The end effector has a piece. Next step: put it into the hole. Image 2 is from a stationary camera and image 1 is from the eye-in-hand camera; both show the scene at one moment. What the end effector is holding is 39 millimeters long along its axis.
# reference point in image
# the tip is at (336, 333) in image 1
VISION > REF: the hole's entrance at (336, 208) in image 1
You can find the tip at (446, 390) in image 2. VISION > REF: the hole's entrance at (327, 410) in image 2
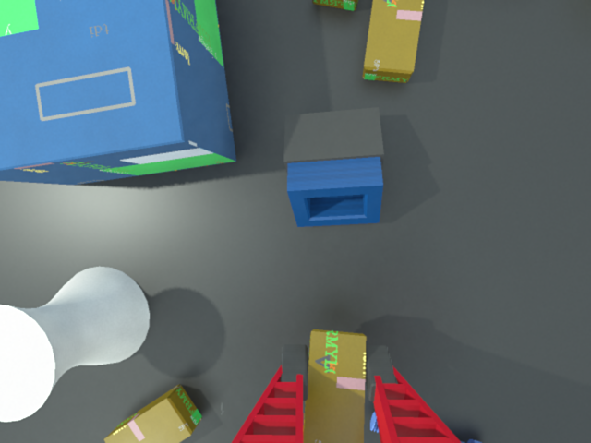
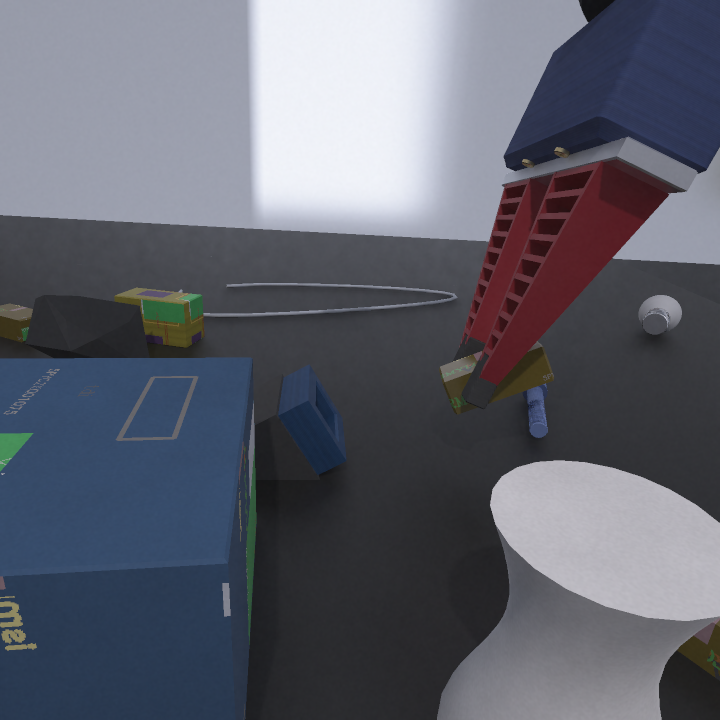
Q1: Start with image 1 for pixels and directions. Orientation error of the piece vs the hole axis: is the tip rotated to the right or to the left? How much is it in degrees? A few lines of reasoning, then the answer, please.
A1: Tip at (336, 333)
30 mm back along its center line: (332, 421)
If it were straight, that would be at (340, 422)
The difference has a component of 7.6 px to the left
At about 2.89 px/mm, that's 7.6 / 2.89 = 2.6 mm
Its rear end leans asin(2.6 / 30) = 5° that way, so its tip points to the right
Answer: right, 5°
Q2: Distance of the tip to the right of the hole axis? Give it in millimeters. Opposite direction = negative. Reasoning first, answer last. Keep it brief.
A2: Tip at (336, 333), hole at (336, 208)
Gap along the axis ≈ 46.3 mm
Pushed straight in, it lands at (333, 225)
Its miss has a component of 3.8 px to the left
Scale that way ≈ 2.4 px/mm
Offset = 3.8 / 2.4 = 1.6 mm
Answer: -1.6
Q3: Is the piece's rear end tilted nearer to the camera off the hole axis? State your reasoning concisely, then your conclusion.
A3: If it were straight, the piece would be seen about 78° from end-on
It's seen about 83° from end-on
Its rear end leans 83 - 78 = 5° further from the camera, so its tip points nearer to the camera
Answer: no
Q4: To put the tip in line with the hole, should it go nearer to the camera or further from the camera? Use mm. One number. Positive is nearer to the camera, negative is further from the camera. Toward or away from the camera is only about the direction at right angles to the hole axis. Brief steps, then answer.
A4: Image 1: tip at (336, 333), hole at (336, 208)
Image 2: tip at (446, 390), hole at (327, 410)
Let g be the gap along the axis, d the offset away from image 1's camera, and s the offset to the right in image 1
s ≈ -1.6 mm
In image 1 it looks 47.7 mm out along the axis: 0.87 g + 0.49 d = 47.7
In image 2 it looks 14.6 mm across the axis (down is positive): 0.92 d - 0.38 s = 14.6
Solving: g = 46.3 mm, d = 15.2 mm
Answer: 15.2
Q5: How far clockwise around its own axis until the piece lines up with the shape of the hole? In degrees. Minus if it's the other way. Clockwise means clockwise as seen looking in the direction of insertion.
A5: -8
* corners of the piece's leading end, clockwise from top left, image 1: (313, 329), (363, 333), (358, 337), (312, 333)
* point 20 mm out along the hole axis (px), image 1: (338, 254)
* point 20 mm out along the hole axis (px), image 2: (370, 387)
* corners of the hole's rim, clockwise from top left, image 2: (316, 382), (336, 413), (338, 439), (316, 406)
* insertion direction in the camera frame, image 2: [-0.88, 0.46, 0.12]
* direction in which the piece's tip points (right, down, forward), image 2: [-0.92, 0.36, 0.17]
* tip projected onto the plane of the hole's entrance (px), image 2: (344, 440)
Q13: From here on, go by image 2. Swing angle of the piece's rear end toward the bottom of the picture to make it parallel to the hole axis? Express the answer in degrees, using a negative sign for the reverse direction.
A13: -6
